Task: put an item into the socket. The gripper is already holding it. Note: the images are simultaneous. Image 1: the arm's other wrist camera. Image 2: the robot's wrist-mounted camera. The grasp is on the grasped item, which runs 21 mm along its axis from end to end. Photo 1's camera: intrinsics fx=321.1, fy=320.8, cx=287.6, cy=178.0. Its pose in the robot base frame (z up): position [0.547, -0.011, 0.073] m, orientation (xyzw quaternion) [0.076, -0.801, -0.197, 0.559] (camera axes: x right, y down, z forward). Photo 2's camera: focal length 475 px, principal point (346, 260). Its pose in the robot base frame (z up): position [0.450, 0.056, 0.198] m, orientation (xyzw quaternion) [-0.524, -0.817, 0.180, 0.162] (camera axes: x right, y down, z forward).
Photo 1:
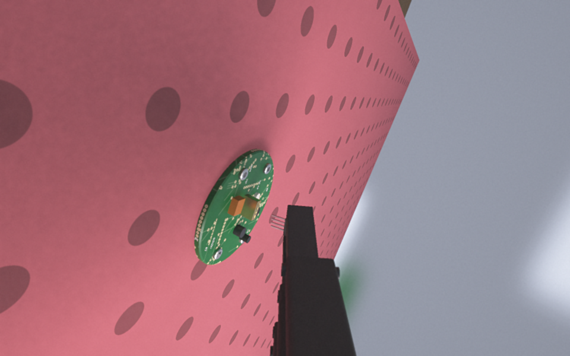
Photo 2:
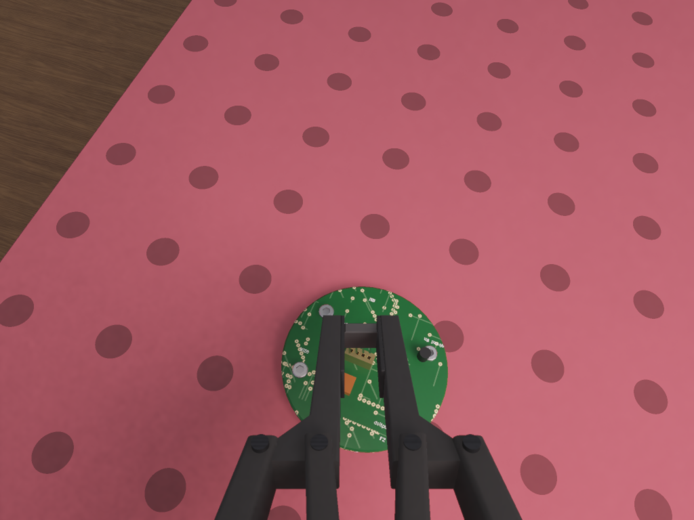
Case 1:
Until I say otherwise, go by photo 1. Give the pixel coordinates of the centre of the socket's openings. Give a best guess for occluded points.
(256, 210)
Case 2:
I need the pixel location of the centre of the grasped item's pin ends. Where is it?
(271, 220)
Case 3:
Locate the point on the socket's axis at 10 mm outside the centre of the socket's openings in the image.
(271, 218)
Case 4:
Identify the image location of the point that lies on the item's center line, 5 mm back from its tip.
(280, 223)
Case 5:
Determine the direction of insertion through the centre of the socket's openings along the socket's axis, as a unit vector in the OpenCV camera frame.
[-0.87, -0.40, 0.30]
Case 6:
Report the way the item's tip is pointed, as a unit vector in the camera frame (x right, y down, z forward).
[-0.93, -0.28, 0.24]
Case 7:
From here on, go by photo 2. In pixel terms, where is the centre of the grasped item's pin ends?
(359, 352)
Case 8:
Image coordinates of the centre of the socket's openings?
(360, 353)
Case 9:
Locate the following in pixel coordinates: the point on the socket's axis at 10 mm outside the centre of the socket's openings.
(362, 346)
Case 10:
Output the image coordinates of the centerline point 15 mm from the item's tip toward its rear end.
(360, 334)
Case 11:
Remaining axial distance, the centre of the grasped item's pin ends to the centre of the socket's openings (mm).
11 mm
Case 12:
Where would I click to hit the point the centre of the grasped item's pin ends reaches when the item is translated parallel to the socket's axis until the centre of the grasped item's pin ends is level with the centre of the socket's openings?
(356, 360)
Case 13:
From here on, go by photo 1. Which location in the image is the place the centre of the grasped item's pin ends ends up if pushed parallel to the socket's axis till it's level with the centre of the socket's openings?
(253, 211)
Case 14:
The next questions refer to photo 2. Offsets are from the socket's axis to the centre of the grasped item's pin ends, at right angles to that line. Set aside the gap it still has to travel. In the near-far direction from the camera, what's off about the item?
It's too near the camera.
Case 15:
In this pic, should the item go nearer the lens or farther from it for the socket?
Farther
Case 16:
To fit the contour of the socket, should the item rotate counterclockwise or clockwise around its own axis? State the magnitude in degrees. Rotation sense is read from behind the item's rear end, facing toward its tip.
21.4° clockwise
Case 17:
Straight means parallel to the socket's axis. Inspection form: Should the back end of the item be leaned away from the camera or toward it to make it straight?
The back end should be leaned 5.3° toward the camera.
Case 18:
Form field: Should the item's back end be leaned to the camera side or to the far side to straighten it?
The back end should be leaned 5.3° to the camera side.
